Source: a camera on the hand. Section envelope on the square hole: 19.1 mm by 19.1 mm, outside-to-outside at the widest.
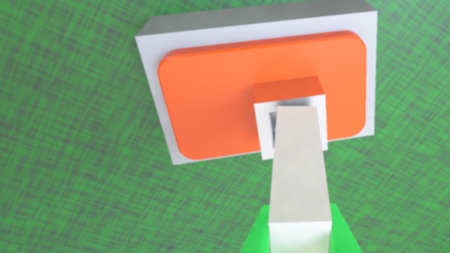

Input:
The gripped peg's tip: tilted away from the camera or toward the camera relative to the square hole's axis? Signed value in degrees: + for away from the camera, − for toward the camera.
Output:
4

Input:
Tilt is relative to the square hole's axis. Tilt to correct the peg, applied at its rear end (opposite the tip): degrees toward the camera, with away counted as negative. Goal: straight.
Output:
-4°

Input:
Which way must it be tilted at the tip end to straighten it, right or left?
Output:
left

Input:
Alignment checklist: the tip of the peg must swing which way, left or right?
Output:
left

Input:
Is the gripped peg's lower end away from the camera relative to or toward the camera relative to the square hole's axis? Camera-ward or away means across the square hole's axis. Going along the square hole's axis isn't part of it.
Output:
toward

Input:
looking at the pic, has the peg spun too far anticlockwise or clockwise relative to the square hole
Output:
clockwise

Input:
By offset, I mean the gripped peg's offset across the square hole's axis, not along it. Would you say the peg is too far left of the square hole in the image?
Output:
No

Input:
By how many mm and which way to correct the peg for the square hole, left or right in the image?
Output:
2.4 mm left

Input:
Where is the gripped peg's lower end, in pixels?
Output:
[297, 122]

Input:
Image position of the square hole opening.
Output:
[292, 128]

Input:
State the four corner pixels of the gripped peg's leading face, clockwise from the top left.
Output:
[277, 105], [316, 105], [315, 138], [278, 138]

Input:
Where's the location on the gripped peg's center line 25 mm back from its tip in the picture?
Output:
[297, 159]

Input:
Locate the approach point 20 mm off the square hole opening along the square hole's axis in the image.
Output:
[298, 157]

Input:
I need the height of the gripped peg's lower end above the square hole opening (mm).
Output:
5.4 mm

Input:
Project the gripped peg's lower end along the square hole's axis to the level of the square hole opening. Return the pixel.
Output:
[295, 115]

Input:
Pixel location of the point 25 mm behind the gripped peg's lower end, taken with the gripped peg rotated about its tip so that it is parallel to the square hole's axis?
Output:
[305, 161]
